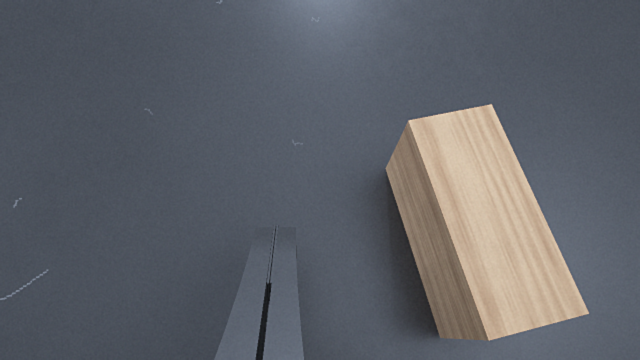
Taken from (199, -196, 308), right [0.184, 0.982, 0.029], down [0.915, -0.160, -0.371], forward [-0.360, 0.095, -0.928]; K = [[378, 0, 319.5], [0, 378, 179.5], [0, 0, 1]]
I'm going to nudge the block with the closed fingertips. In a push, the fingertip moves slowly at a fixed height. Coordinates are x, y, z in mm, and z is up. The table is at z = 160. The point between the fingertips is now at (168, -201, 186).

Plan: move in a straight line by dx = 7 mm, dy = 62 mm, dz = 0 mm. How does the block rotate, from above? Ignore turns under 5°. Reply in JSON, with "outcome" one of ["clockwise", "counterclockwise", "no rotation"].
{"outcome": "no rotation"}

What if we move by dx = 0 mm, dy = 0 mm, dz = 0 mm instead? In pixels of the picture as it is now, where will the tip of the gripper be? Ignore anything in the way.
(276, 233)

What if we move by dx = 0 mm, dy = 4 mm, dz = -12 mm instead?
(290, 240)

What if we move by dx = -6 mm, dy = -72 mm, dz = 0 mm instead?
(46, 256)
